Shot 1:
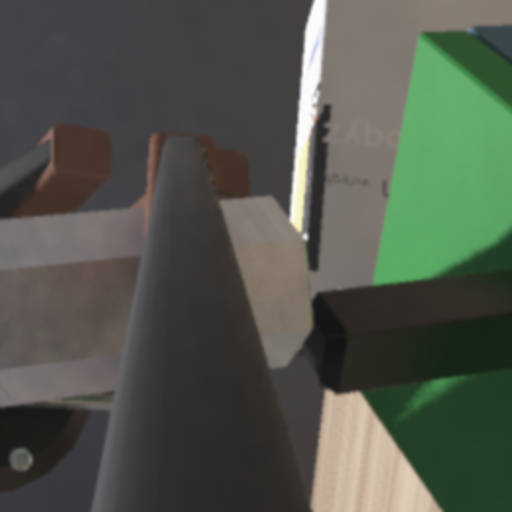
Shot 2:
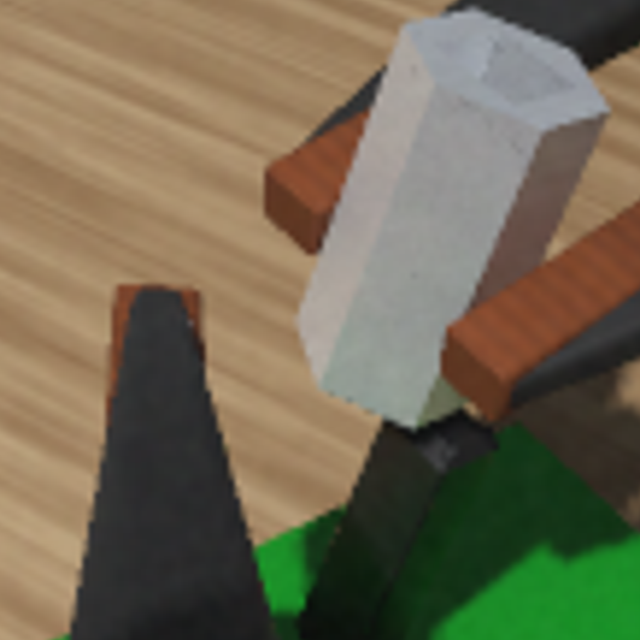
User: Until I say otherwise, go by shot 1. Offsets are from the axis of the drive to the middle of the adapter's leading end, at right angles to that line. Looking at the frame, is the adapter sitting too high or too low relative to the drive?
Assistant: Too high
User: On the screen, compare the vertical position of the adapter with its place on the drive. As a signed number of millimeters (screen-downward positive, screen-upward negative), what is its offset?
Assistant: -8.1 mm
